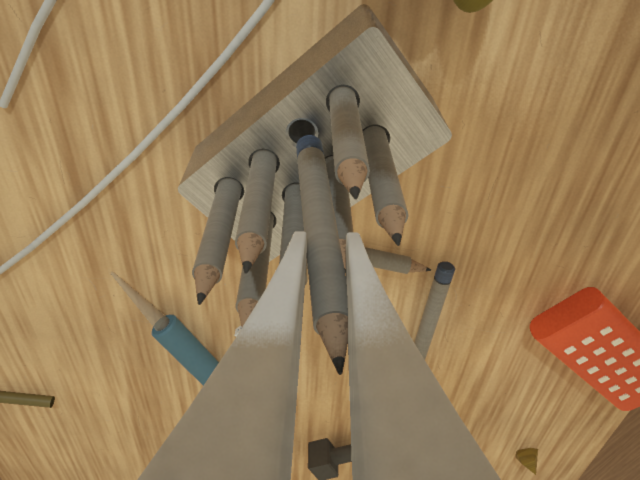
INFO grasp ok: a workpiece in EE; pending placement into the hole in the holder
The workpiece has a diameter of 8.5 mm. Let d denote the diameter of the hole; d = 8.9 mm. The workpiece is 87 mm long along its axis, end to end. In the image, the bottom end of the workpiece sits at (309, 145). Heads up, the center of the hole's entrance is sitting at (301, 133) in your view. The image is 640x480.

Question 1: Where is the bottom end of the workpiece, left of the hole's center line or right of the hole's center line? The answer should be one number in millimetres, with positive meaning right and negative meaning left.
2.5
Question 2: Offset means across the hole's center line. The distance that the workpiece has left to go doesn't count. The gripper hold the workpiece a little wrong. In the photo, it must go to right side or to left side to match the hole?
Left side
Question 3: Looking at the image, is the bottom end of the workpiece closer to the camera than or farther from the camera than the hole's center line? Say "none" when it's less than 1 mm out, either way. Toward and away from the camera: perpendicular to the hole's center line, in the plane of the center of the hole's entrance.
Farther
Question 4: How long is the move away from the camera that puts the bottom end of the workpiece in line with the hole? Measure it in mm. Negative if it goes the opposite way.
-1.8
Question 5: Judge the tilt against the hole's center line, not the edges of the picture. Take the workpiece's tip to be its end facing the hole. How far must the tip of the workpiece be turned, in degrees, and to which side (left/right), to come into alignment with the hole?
4 degrees, right
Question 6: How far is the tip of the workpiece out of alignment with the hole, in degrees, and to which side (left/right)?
4 degrees, left
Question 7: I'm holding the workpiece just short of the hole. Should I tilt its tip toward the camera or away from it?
Away from the camera.
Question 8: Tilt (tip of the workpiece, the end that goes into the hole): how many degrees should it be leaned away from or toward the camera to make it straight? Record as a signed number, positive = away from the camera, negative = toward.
3°
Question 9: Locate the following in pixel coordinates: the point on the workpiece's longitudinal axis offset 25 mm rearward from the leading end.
(315, 188)
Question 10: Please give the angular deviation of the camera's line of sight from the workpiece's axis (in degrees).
29
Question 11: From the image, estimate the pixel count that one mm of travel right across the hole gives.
3.0
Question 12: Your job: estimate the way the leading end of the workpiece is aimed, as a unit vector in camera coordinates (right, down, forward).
[-0.08, -0.65, 0.76]
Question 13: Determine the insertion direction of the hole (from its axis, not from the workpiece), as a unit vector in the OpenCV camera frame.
[-0.01, -0.61, 0.80]
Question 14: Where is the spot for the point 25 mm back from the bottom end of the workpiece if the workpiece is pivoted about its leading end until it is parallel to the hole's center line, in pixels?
(308, 185)
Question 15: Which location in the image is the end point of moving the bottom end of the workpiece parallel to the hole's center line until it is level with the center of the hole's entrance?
(309, 138)
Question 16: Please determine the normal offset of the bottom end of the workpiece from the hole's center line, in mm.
3.1
